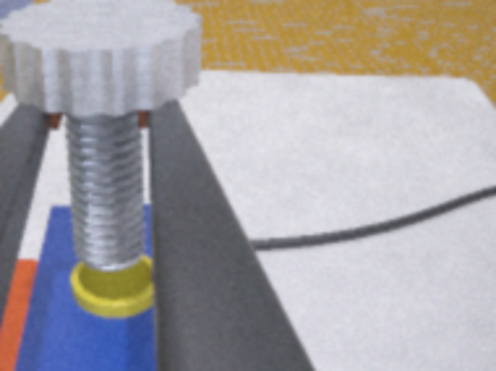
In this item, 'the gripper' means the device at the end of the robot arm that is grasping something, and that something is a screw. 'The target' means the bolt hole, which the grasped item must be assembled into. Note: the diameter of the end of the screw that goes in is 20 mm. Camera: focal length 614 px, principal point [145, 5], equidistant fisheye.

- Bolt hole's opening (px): [115, 275]
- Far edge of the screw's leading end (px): [109, 231]
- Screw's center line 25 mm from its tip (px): [106, 174]
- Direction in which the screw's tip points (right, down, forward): [0.02, 0.97, 0.25]
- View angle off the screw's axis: 53°
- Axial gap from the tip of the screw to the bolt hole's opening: 8.8 mm
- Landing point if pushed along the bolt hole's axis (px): [111, 273]
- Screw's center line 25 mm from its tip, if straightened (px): [105, 174]

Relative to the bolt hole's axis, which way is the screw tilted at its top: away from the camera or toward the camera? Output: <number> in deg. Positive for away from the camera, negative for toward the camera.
+1

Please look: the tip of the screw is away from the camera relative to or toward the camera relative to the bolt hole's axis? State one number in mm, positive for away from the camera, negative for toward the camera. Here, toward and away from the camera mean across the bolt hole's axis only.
+0.7

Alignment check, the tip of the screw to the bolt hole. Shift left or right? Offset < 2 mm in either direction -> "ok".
ok

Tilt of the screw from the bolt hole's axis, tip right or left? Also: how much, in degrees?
0°
